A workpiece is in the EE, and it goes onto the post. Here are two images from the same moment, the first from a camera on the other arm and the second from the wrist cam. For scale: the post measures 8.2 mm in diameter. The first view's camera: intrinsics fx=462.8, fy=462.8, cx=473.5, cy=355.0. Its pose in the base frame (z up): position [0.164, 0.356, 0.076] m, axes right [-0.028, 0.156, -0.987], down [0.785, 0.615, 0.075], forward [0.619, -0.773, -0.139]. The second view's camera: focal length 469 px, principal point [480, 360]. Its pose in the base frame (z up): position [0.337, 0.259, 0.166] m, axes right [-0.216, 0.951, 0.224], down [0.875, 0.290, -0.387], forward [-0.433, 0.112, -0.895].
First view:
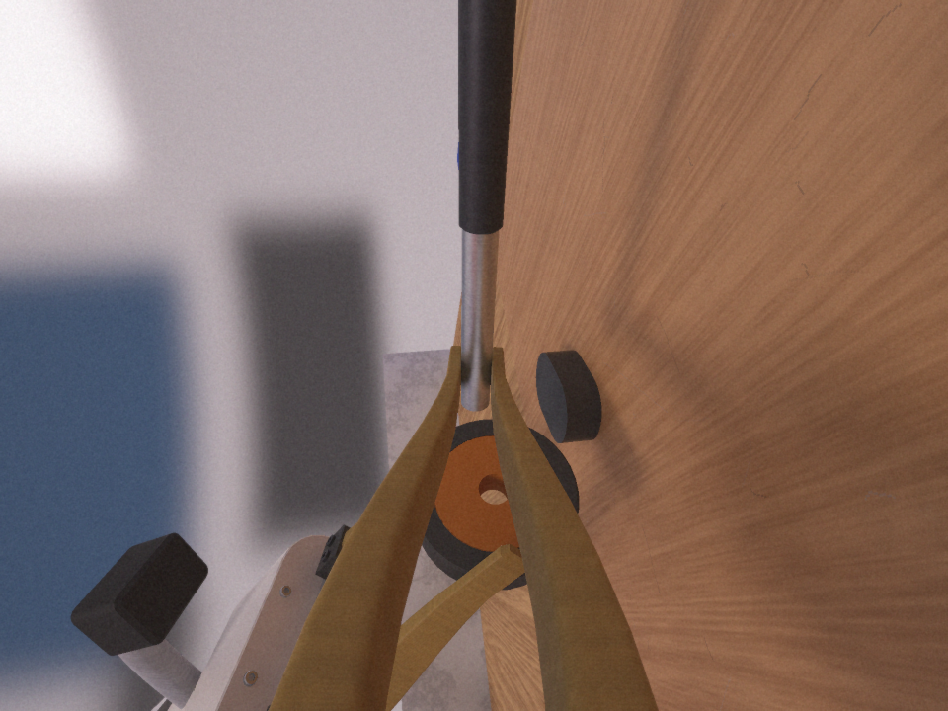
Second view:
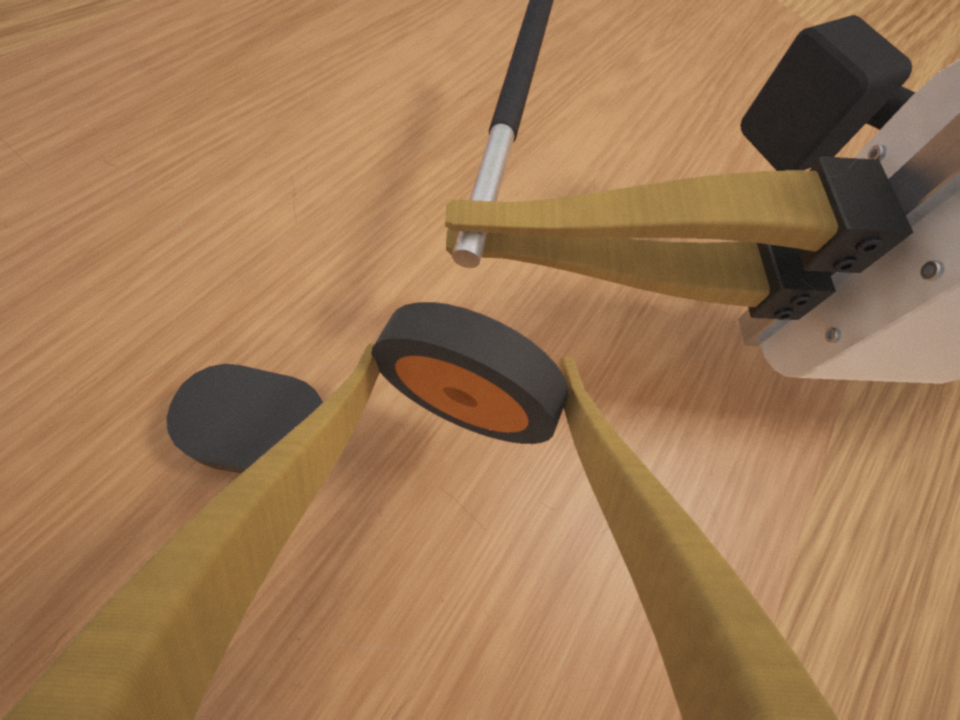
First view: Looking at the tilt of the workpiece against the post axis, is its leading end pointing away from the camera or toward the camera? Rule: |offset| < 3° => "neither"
Toward
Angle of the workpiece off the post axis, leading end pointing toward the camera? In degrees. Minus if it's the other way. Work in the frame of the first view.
11
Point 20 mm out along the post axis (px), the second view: [448, 318]
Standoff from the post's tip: 2.7 cm
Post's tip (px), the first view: [475, 401]
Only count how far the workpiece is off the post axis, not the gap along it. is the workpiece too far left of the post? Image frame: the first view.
no
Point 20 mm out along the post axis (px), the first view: [473, 447]
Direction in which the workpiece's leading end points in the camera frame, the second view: [0.39, -0.82, 0.41]
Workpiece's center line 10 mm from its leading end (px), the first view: [493, 502]
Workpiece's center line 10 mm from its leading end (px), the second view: [462, 392]
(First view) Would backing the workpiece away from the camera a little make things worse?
No
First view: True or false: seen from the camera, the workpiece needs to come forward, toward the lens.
False
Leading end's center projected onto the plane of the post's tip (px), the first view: [499, 427]
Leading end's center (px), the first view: [494, 488]
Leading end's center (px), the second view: [477, 361]
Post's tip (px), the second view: [465, 259]
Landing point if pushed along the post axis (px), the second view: [497, 280]
